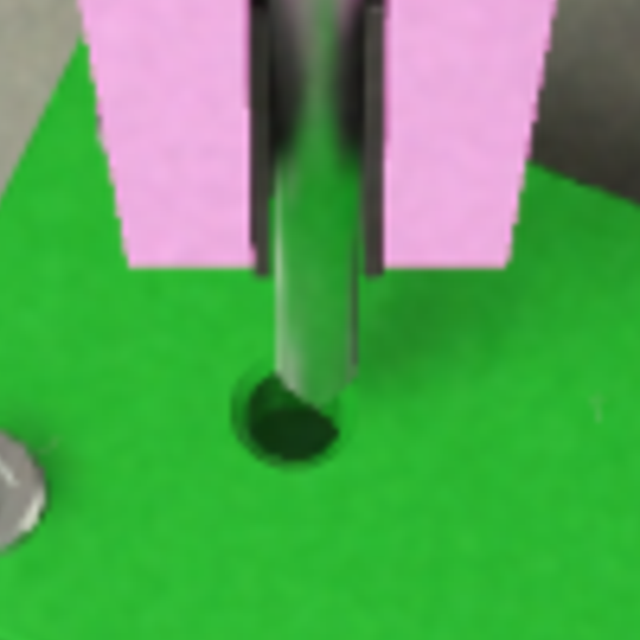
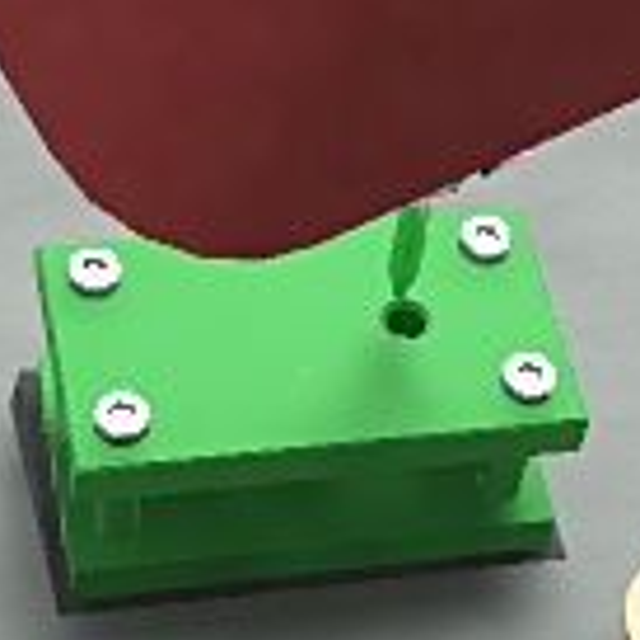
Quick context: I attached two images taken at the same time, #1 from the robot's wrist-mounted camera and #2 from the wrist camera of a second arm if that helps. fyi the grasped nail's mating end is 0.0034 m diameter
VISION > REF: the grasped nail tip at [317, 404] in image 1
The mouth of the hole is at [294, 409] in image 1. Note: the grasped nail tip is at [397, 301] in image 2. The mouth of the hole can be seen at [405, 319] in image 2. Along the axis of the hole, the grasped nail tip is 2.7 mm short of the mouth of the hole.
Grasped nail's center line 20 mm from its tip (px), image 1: [317, 225]
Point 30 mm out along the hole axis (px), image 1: [290, 130]
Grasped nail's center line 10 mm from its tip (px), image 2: [410, 237]
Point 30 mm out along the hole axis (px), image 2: [448, 116]
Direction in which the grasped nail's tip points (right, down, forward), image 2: [-0.11, 0.55, 0.83]
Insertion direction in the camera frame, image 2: [-0.11, 0.55, 0.83]
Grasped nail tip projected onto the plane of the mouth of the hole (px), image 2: [393, 318]
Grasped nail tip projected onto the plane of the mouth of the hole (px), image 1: [317, 425]

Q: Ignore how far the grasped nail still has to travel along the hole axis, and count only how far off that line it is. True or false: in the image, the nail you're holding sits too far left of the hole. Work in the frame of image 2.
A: True

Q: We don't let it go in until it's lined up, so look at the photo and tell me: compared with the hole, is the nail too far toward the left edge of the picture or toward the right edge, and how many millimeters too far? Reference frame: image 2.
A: Toward the left edge, 1.3 mm

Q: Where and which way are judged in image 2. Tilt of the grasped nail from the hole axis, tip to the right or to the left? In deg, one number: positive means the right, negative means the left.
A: 0

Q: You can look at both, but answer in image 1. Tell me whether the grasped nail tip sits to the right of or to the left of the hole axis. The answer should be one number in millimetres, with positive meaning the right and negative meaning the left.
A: 1.0

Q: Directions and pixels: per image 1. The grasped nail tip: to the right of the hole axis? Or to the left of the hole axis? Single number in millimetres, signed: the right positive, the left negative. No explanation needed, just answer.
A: 1.0
